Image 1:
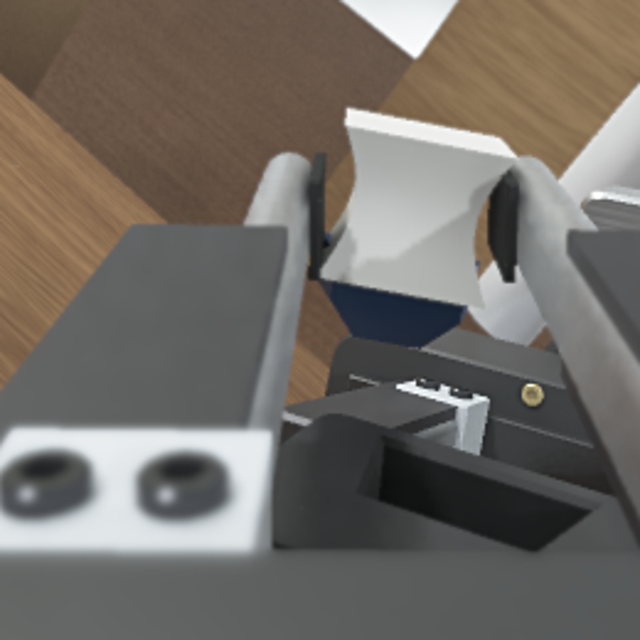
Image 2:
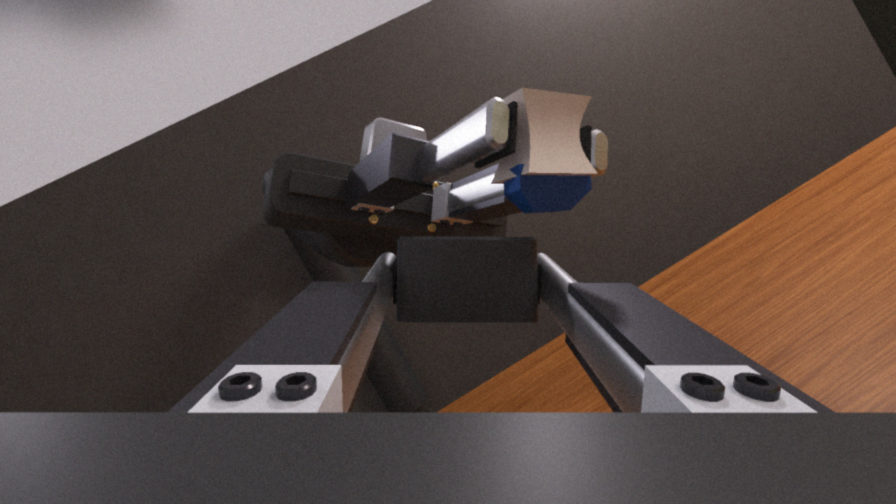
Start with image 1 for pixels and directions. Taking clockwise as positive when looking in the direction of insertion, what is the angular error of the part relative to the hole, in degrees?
-26.0°
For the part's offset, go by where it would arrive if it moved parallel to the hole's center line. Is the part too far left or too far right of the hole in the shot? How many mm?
Left, 14 mm
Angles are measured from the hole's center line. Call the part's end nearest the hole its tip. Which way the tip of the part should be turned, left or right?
It should be turned to the right.
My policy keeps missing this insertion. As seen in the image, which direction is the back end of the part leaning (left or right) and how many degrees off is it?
Right, 5.4 degrees
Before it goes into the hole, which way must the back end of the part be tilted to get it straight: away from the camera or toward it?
The back end must be tilted 1.8° toward the camera.
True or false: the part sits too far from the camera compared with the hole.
True
